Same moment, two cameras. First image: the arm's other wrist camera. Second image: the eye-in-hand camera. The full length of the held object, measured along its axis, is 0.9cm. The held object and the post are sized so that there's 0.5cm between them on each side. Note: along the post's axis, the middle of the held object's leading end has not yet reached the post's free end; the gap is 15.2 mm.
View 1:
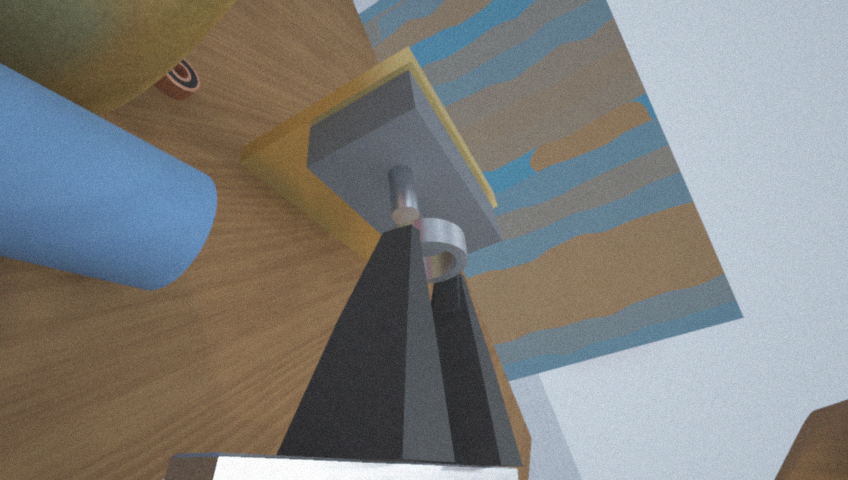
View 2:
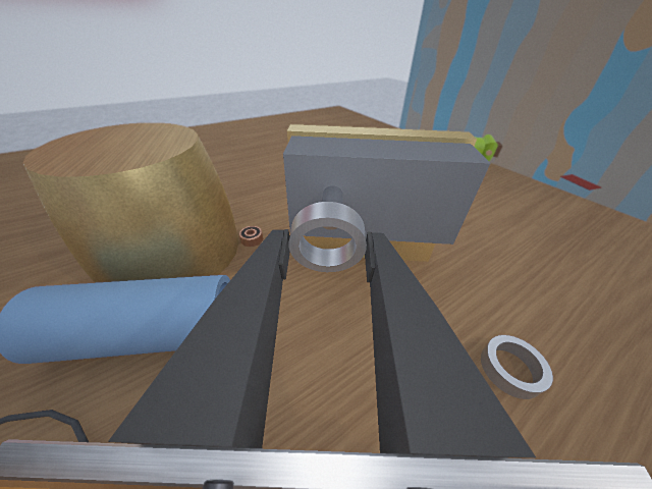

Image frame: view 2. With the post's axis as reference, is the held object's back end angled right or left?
right
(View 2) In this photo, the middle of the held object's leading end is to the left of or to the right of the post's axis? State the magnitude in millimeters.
0.7 mm left
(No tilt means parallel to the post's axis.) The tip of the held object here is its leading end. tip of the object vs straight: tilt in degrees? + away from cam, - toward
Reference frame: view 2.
-4°
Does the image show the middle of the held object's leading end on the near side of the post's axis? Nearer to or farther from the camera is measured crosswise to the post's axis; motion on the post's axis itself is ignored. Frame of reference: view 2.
yes
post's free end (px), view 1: [405, 215]
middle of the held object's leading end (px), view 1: [424, 241]
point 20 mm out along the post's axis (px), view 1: [411, 260]
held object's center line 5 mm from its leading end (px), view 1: [425, 254]
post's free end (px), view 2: [330, 220]
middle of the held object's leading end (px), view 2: [328, 230]
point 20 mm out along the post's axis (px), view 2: [328, 250]
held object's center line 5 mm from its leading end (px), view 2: [327, 240]
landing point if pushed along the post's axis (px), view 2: [330, 209]
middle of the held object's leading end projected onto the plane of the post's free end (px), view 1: [419, 208]
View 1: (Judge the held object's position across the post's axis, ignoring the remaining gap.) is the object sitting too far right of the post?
yes
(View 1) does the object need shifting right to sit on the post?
no
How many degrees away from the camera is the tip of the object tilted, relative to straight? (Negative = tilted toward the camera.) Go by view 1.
-4°
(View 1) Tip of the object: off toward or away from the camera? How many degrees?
Toward, 4°
